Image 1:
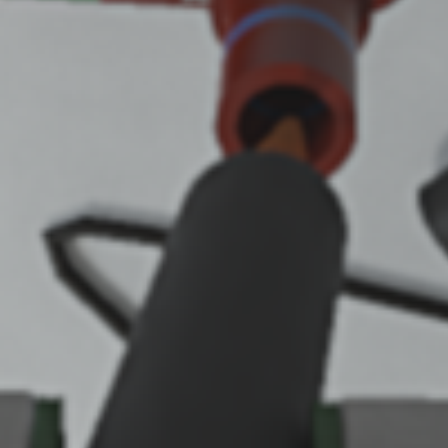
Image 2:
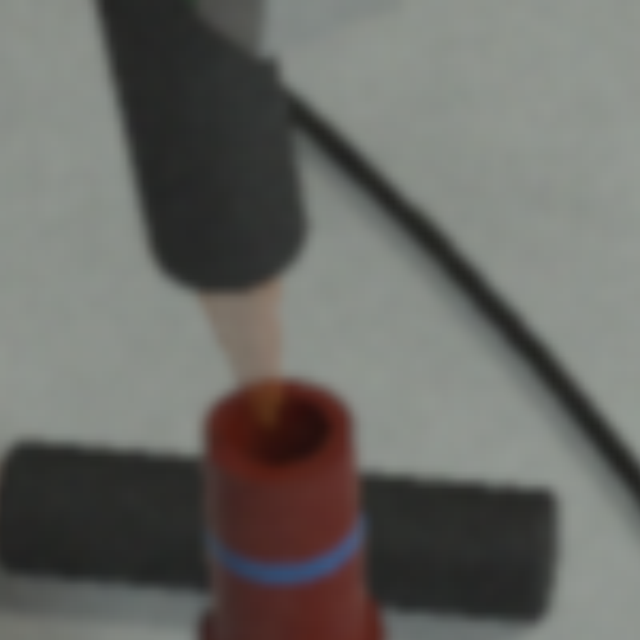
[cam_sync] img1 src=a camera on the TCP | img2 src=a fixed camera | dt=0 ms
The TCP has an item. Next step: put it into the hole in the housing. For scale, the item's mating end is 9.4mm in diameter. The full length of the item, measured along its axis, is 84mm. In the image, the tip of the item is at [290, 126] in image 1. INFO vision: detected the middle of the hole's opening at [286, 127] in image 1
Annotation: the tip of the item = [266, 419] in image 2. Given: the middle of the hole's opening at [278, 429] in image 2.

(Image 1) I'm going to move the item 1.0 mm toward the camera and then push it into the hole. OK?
No. That move goes the wrong way. Tilt the item's back end 4° right and 9° away from the camera, pivoting on its tip. Move the item 1.0 mm away from the camera. Then guide it straight in.

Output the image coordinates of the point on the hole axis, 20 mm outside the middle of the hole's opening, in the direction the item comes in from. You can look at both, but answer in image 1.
[281, 235]

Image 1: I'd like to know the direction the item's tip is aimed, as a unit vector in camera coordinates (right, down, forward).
[0.16, -0.30, 0.94]

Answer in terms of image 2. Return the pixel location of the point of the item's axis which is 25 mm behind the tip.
[230, 246]

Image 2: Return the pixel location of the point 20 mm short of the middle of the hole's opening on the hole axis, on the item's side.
[269, 266]

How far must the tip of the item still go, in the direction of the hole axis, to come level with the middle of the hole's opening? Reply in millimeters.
1.6 mm

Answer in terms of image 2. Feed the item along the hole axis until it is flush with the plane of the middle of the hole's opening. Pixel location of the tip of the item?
[266, 431]

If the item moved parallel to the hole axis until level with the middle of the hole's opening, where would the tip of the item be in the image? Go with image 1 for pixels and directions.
[291, 118]
